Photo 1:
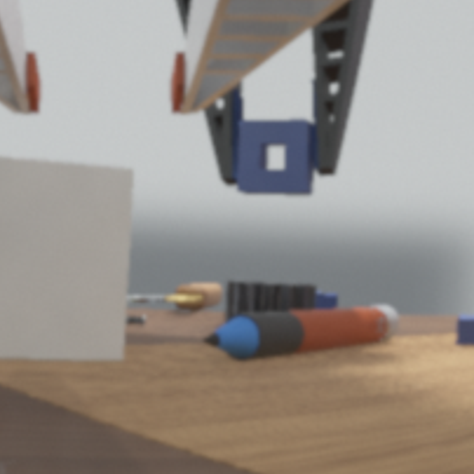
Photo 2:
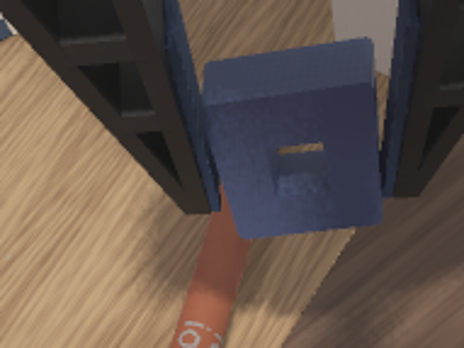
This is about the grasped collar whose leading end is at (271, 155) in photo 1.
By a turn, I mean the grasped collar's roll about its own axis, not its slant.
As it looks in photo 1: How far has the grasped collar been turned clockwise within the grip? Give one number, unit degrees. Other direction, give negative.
7
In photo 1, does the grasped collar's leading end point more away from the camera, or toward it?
Toward
